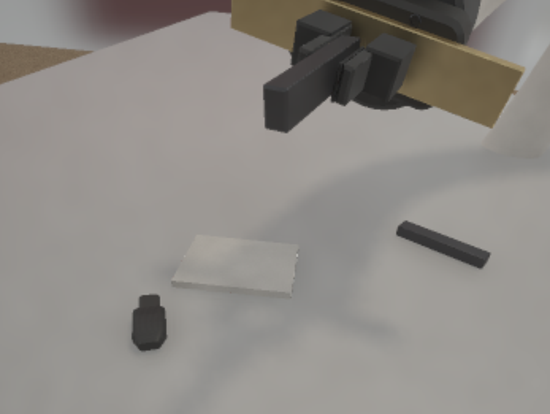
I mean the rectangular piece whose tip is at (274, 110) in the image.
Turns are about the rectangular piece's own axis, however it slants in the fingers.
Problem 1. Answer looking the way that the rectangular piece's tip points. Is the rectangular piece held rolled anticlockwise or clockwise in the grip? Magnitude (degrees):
10° clockwise

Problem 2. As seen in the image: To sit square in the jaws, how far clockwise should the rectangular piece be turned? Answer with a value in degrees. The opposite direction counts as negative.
10

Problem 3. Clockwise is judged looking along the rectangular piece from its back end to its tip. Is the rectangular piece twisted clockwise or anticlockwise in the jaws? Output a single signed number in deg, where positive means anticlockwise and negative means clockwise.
-10
